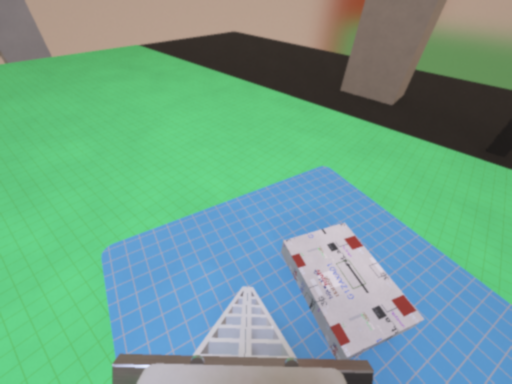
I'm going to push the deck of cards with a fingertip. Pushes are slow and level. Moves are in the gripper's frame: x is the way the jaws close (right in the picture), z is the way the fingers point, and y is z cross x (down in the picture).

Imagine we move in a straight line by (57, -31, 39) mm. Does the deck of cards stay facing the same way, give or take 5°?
No.

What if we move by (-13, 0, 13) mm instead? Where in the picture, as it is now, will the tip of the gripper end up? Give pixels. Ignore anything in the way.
(230, 280)

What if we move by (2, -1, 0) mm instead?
(250, 288)

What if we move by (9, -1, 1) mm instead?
(260, 288)

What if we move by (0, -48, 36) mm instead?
(250, 211)
